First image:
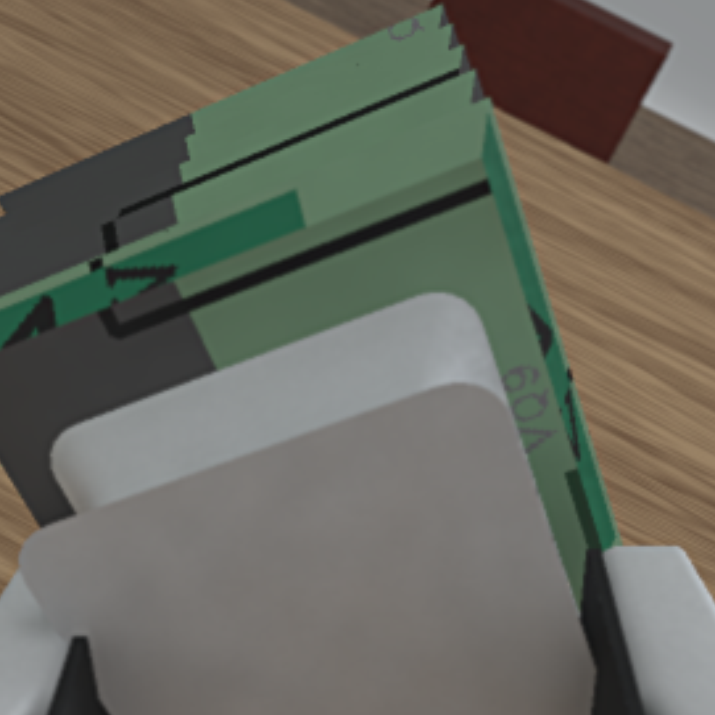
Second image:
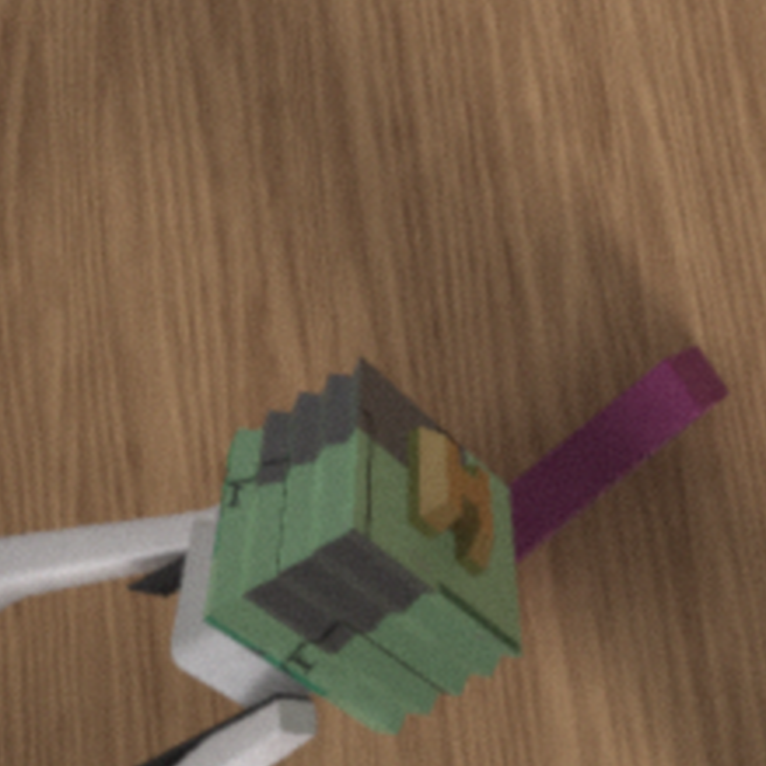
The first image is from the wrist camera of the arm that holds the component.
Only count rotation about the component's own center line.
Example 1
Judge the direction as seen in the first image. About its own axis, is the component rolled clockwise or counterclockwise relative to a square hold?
Counterclockwise

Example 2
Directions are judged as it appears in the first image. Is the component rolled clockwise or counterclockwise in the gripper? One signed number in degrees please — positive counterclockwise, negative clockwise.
19

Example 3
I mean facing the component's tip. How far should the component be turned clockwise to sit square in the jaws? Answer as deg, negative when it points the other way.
-19
